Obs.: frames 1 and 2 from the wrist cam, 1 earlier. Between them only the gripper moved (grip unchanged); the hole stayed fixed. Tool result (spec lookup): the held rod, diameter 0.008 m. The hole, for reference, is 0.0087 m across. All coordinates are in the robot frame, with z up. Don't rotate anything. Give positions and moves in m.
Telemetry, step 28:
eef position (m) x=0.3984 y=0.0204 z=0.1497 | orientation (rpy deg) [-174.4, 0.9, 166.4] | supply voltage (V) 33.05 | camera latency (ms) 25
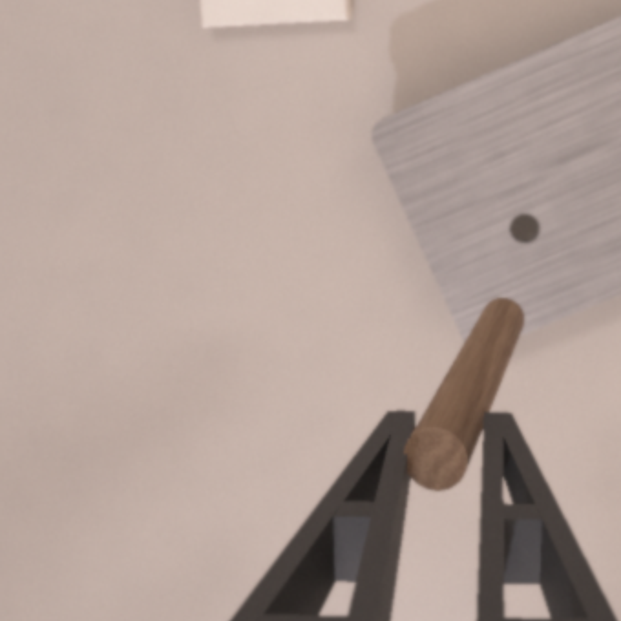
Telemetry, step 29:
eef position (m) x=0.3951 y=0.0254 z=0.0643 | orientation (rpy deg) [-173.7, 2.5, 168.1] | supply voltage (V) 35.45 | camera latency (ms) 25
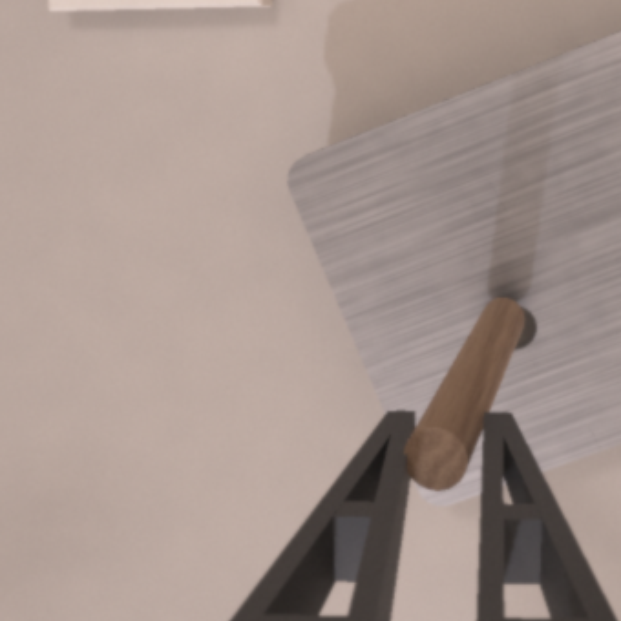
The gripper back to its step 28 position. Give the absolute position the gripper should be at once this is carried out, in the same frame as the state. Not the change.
x=0.3984 y=0.0204 z=0.1497
